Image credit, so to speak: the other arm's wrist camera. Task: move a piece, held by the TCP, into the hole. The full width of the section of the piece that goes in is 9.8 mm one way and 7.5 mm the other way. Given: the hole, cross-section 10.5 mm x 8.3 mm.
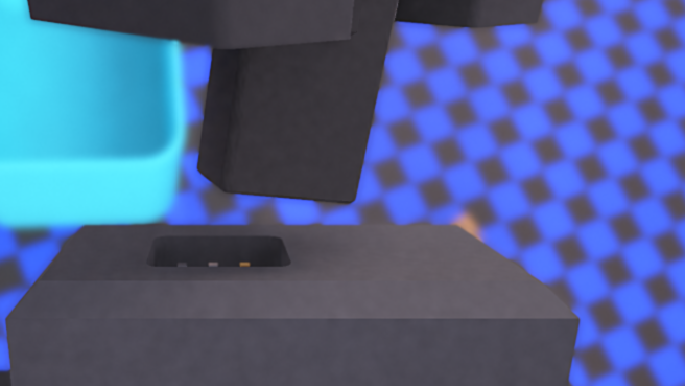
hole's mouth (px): (218, 250)
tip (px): (272, 188)
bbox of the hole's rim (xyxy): [144, 236, 292, 266]
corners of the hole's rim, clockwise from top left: (154, 236), (281, 236), (292, 266), (144, 266)
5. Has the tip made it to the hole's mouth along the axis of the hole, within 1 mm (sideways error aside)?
no
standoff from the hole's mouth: 5.4 mm
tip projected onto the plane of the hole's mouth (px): (270, 261)
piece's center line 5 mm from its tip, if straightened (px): (274, 115)
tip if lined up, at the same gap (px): (218, 180)
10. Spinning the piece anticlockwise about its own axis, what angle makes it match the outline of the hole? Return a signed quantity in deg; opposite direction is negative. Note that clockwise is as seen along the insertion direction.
-15
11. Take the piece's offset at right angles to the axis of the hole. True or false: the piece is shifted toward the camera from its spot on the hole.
True
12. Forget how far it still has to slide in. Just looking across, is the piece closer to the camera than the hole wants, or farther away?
closer
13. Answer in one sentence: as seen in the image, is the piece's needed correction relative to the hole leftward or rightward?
Its needed correction is leftward.
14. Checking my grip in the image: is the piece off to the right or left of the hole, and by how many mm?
Right, 3.9 mm
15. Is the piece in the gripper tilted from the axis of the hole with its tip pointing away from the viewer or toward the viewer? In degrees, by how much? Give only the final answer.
toward, 1 degree
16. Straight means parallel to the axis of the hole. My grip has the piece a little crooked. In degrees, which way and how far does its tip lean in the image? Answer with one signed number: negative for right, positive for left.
8°
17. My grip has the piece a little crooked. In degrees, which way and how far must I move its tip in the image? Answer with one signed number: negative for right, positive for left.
-8°
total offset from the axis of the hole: 4.8 mm
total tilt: 8 degrees
